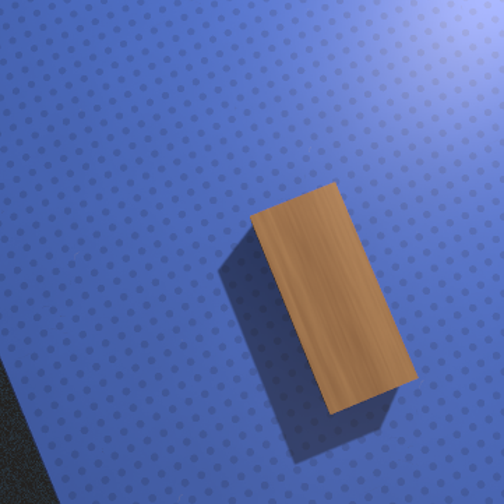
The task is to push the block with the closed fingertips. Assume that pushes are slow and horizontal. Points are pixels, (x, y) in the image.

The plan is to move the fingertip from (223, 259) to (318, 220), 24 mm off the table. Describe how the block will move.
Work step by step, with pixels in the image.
In the image, it goes mostly right.
The center of mass is at (330, 297).
The push's line passes above the center of mass.
Pushing right, above the center of mass, turns it clockwise.
Answer: It slides, and turns clockwise by about 30° (seen from above).
